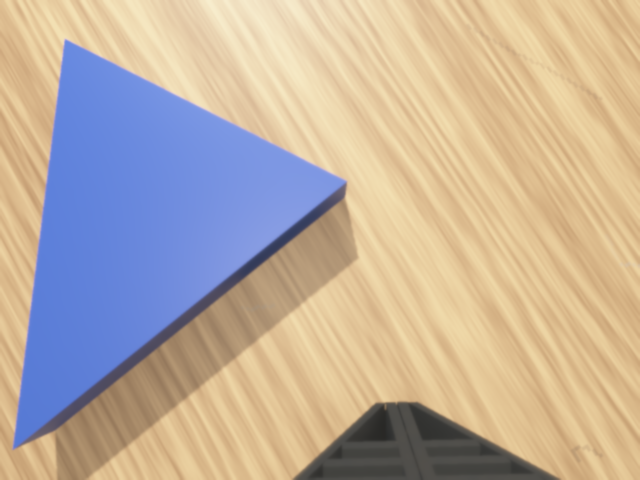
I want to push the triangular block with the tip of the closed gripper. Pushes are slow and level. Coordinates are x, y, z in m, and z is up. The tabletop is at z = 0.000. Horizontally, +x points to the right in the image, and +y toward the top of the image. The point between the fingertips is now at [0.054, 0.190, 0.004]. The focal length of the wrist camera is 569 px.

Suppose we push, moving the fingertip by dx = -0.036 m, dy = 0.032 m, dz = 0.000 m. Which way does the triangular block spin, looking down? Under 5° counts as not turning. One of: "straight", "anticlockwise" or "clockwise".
straight
